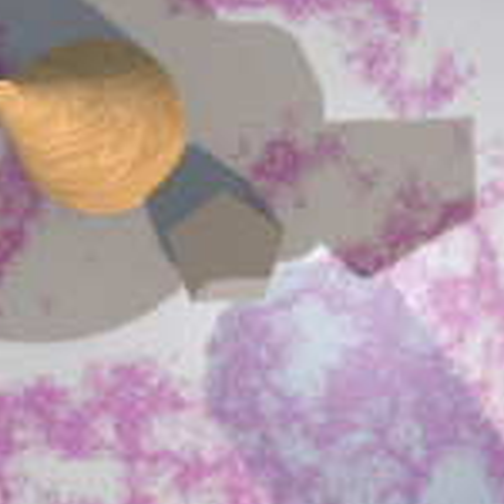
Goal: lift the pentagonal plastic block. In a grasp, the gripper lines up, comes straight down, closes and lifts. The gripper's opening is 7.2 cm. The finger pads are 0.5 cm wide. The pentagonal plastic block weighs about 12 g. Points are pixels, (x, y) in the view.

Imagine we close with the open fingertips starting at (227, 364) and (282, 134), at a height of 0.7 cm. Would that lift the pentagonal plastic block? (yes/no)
yes
